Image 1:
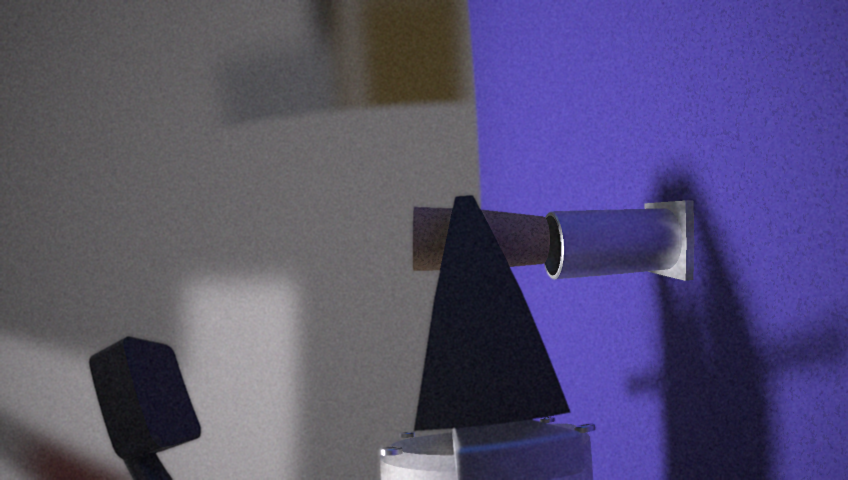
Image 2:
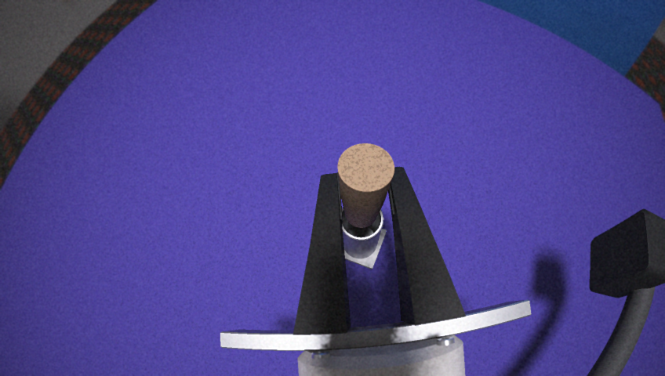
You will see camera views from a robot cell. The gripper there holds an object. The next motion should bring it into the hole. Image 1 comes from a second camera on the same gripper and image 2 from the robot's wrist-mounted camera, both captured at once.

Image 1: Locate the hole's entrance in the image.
(550, 245)

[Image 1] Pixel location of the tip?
(542, 240)

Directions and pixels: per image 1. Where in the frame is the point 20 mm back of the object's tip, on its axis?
(479, 239)

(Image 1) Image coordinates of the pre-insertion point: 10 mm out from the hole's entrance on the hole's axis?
(520, 247)

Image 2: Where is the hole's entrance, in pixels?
(361, 218)

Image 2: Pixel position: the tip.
(361, 212)

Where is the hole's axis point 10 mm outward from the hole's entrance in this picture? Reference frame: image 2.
(361, 210)

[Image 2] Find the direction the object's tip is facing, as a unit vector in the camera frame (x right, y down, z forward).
[0.04, 0.47, 0.88]

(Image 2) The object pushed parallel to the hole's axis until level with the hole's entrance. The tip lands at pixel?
(361, 214)

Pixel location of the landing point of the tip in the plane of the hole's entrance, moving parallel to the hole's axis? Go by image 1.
(550, 239)

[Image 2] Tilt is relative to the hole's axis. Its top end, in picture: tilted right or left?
right

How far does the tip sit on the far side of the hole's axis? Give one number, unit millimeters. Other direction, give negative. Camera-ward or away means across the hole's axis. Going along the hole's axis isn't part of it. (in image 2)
+1.9

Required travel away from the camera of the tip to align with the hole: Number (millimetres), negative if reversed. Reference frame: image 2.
-1.9

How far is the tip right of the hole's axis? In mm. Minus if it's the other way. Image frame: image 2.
-0.2

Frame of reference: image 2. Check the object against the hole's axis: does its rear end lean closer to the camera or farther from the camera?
farther

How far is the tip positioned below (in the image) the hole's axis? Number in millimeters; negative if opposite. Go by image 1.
-1.8

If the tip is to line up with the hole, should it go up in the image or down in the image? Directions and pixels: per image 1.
down
